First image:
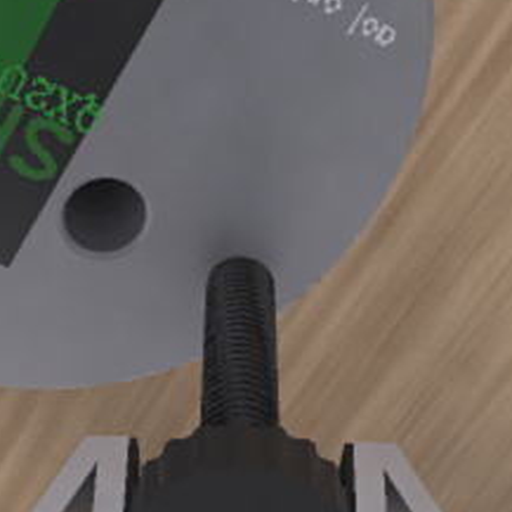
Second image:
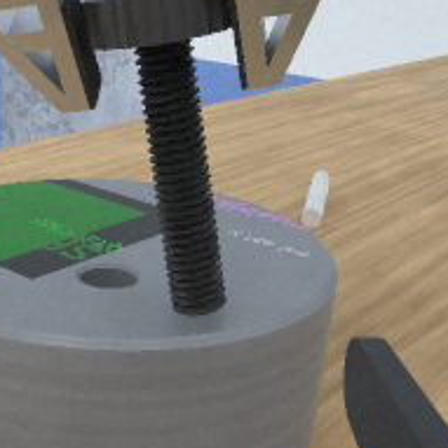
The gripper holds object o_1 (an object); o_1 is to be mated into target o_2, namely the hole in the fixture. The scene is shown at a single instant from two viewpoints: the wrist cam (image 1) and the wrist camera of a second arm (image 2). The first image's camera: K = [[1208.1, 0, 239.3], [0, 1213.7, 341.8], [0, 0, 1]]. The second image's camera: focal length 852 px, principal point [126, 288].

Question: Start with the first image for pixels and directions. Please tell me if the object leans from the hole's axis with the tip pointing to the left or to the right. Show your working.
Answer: Tip at [240, 284]
30 mm back along its center line: [239, 452]
If it were straight, that would be at [305, 448]
The difference has a component of 64.1 px to the left
At about 10.61 px/mm, that's 64.1 / 10.61 = 6.0 mm
Its tail end leans asin(6.0 / 30) = 12° that way, so its tip points to the right
So: right

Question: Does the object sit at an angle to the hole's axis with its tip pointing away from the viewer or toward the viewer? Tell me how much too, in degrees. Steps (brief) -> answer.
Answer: If it were straight, the object would be seen about 34° from end-on
It's seen about 32° from end-on
Its tail end leans 34 - 32 = 2° toward the viewer, so its tip points away from the viewer
So: away, 2 degrees

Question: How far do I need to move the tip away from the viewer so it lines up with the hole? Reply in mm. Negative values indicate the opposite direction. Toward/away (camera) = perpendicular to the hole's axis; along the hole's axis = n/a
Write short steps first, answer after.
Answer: The first image: tip at [240, 284], hole at [105, 218]
The second image: tip at [199, 305], hole at [108, 275]
Let g be the gap along the axis, d the offset away from the first image's camera, and s the offset to the right in the first image
s ≈ 12.0 mm
In the first image it looks 10.8 mm out along the axis: 0.48 g + 0.87 d - 0.08 s = 10.8
In the second image it looks -3.7 mm out along the axis: 0.92 g - 0.38 d + 0.04 s = -3.7
Solving: g = 0.8 mm, d = 13.1 mm
So: -13.1
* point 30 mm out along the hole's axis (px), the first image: [145, 378]
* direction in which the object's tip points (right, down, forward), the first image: [0.00, -0.56, 0.83]
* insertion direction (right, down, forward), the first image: [-0.21, -0.55, 0.81]
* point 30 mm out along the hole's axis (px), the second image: [117, 79]
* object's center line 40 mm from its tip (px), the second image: [158, 15]
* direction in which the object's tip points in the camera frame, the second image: [0.16, 0.92, 0.36]
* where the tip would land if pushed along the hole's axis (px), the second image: [198, 310]
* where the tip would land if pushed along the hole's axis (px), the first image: [238, 280]
